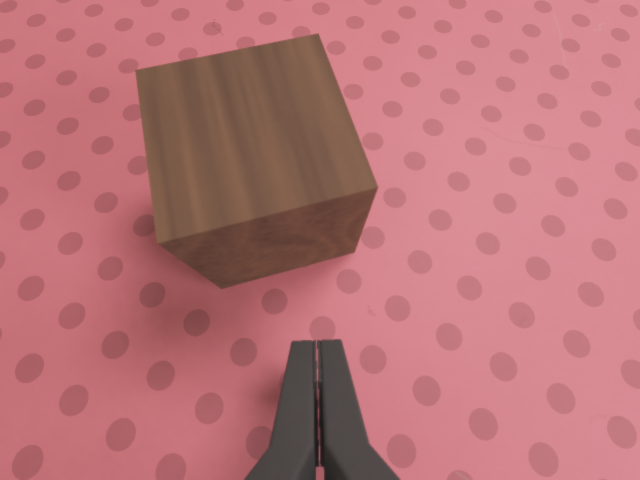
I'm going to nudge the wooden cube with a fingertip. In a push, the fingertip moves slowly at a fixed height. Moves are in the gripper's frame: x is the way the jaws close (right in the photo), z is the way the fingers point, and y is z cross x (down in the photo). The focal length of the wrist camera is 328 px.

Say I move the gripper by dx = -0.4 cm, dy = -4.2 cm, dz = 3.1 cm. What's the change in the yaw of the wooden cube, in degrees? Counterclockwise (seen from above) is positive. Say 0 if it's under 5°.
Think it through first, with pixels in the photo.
The push goes from (317, 379) to (301, 195).
In the photo, it goes mostly up.
The center of mass is at (263, 177). Projected to the push's height, it's at (269, 196).
The push's line passes right of the center of mass.
Pushing up, right of the center of mass, turns it counterclockwise.
Answer: 21
